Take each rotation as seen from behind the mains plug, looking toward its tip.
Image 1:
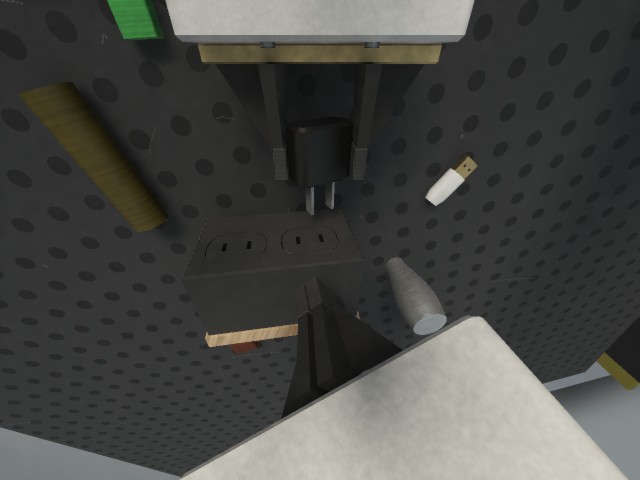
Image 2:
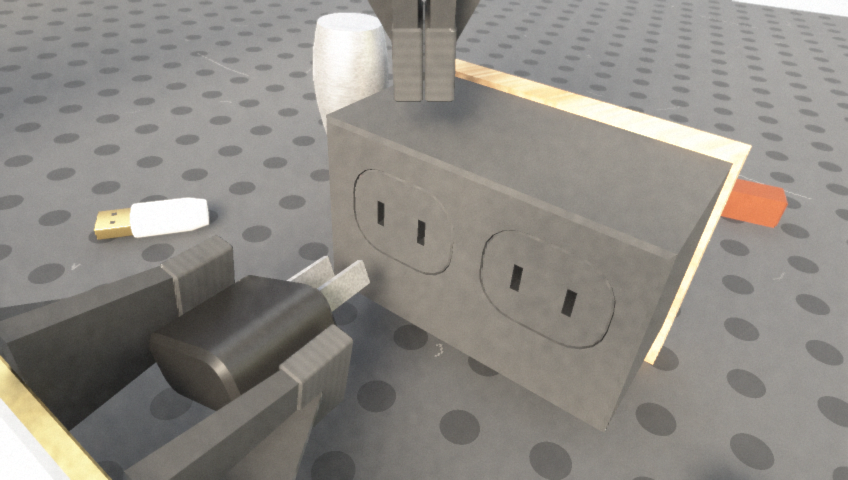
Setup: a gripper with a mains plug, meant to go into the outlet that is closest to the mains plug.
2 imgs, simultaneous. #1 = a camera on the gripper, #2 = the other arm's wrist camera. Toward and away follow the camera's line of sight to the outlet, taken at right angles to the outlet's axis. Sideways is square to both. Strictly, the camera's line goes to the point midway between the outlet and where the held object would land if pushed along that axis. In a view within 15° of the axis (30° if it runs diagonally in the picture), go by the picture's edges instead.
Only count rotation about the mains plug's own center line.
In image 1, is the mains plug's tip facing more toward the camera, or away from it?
away
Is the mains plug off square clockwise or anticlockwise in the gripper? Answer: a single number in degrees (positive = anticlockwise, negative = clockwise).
31
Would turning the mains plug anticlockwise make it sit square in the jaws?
no
